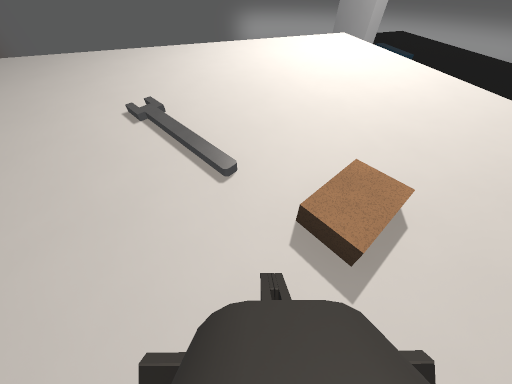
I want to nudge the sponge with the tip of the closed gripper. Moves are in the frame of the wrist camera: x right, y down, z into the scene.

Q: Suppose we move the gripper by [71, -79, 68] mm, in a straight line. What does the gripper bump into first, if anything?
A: The sponge

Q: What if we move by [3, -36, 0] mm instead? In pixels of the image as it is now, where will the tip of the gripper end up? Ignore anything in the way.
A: [274, 235]

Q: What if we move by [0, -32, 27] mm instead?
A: [268, 233]

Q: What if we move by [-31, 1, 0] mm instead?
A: [227, 288]

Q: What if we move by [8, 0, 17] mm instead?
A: [279, 276]
